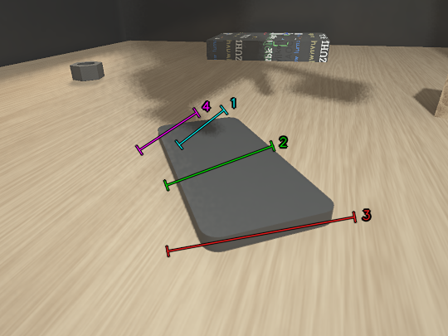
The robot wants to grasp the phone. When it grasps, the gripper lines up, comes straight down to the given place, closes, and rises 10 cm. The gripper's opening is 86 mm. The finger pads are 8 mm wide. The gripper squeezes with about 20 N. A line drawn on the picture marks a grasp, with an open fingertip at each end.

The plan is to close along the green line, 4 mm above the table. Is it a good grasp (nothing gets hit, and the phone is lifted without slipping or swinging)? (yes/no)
yes
